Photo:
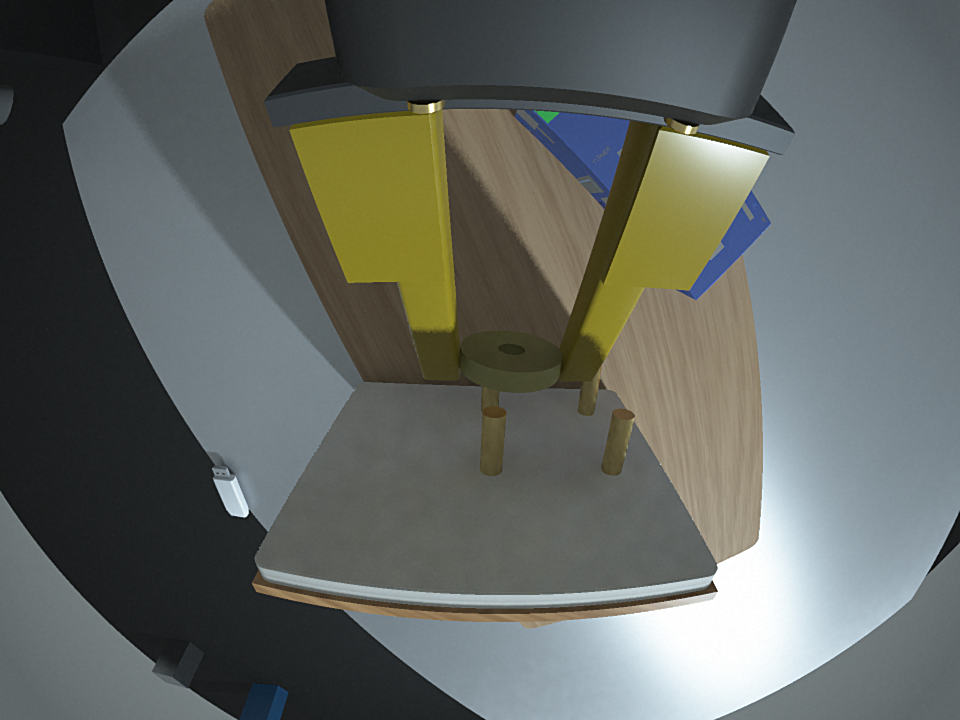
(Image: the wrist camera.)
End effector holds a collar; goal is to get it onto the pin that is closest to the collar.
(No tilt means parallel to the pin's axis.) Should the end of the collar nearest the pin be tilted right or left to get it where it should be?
right
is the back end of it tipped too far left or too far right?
right
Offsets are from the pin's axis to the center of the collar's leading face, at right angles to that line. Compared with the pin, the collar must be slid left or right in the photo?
Left
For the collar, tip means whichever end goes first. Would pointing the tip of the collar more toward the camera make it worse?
No
